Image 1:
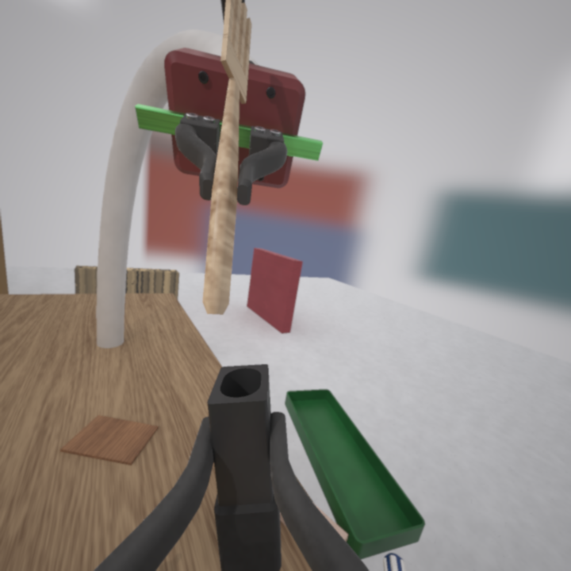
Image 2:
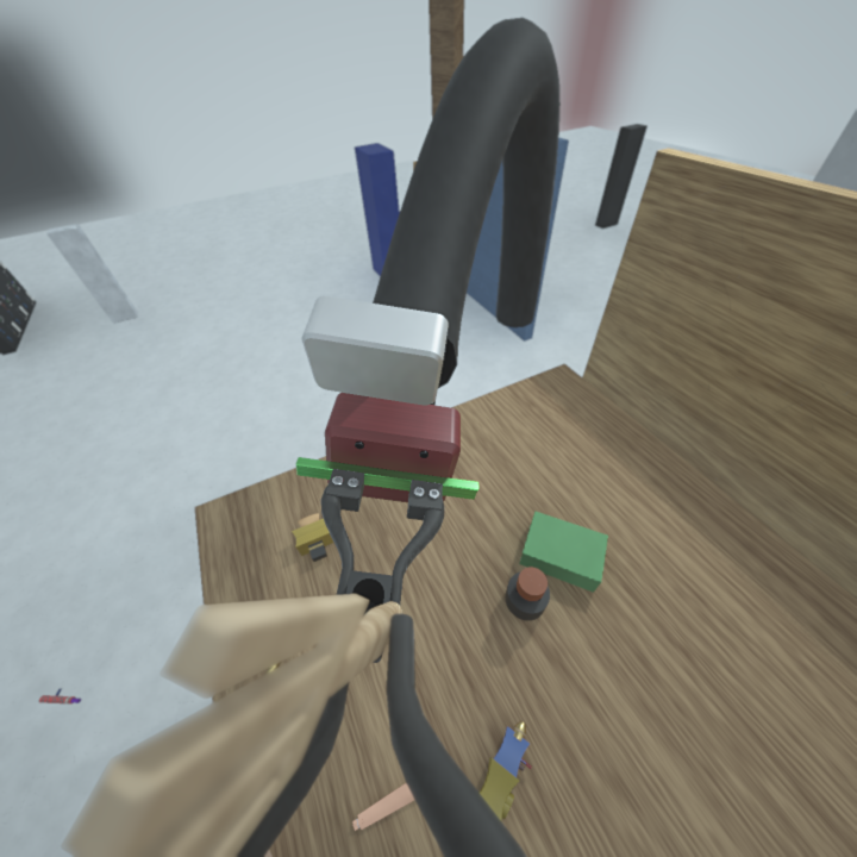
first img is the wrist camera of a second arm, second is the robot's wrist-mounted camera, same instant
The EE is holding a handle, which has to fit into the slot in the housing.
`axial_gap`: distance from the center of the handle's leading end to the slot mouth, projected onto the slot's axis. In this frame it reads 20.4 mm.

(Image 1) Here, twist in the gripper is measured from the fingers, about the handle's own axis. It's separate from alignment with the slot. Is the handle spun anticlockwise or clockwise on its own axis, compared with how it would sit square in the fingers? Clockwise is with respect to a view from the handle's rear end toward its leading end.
clockwise
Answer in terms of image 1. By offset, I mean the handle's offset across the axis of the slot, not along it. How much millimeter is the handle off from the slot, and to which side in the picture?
6.7 mm to the left
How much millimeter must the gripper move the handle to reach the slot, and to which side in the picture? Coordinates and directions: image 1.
6.7 mm to the right
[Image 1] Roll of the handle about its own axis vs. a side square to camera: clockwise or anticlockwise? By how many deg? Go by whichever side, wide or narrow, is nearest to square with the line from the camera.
29° clockwise
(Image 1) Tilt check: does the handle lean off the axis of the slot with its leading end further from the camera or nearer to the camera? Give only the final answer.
nearer
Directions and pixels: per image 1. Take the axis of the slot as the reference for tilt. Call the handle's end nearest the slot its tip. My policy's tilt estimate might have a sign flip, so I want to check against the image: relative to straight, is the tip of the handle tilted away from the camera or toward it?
The tip is tilted toward the camera.
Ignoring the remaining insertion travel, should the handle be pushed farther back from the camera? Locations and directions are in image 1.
No.
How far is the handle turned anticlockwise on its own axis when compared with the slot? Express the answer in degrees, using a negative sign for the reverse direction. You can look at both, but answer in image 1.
-17
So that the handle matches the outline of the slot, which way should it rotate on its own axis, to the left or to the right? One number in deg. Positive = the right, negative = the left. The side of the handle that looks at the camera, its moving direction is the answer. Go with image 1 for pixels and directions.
17
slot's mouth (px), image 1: [241, 381]
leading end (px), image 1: [215, 314]
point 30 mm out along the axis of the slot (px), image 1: [234, 292]
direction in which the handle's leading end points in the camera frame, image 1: [-0.06, 0.99, -0.10]
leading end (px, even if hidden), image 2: [389, 619]
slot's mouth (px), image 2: [367, 600]
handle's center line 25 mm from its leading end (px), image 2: [382, 626]
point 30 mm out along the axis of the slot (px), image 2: [369, 576]
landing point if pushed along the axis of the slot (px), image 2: [386, 632]
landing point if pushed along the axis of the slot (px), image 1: [220, 367]
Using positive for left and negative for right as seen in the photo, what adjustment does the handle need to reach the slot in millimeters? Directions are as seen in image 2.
+8.1 mm
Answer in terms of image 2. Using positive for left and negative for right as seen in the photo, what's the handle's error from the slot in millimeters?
-8.1 mm
